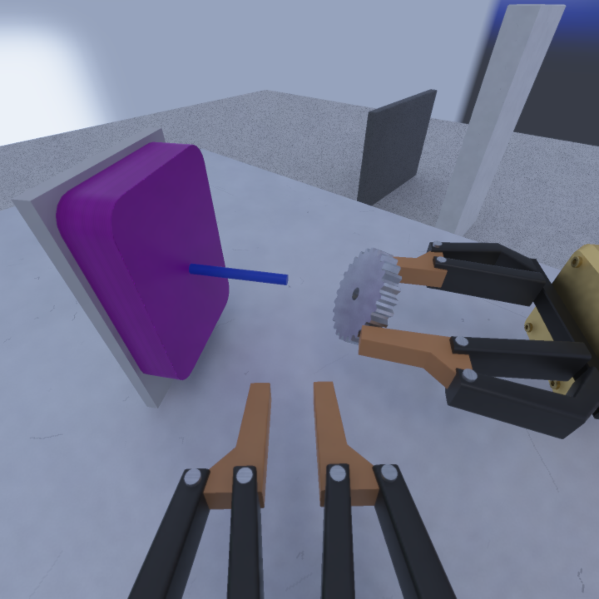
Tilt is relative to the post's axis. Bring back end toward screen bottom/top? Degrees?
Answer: Toward screen top, 10.7°
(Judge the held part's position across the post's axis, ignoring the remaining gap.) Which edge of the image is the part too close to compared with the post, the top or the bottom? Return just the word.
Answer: bottom
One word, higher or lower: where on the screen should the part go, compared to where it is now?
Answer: higher
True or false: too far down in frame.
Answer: True
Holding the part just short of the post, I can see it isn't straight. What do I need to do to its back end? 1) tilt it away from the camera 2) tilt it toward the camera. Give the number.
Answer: 2
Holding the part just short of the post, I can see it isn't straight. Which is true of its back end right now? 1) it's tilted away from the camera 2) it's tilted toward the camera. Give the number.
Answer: 1
